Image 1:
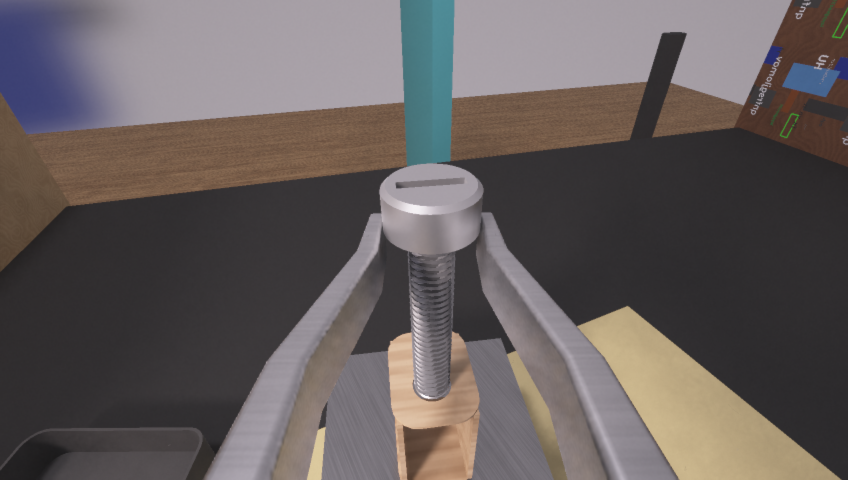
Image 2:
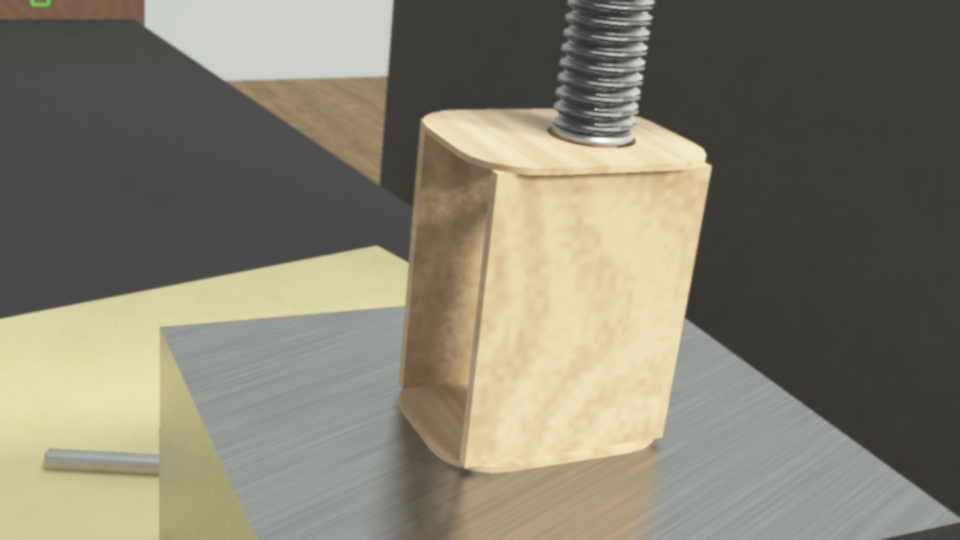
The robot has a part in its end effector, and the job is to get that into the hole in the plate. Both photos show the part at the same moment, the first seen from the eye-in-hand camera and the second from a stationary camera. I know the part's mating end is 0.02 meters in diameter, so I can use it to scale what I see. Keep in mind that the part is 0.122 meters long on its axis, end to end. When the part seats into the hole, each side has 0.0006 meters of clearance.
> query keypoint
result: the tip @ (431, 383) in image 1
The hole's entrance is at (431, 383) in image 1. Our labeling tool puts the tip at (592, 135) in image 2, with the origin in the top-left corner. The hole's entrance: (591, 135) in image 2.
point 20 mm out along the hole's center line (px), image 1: (431, 360)
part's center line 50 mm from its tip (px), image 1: (431, 319)
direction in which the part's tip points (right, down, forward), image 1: [0.01, 0.82, 0.58]
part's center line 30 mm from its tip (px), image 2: (610, 5)
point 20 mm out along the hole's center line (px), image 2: (603, 50)
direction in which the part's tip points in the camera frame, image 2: [-0.10, 0.93, 0.37]
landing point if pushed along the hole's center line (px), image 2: (591, 135)
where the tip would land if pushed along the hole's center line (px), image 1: (431, 384)

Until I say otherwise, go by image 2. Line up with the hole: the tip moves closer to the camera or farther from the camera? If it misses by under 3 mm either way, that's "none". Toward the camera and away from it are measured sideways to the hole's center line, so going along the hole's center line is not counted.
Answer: none
